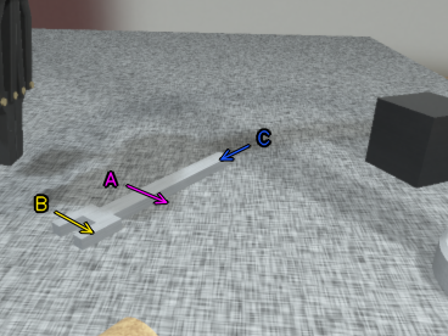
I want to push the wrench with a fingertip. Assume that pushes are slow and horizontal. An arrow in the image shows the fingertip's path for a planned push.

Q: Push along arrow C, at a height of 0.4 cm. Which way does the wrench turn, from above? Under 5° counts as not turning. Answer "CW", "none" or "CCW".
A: none
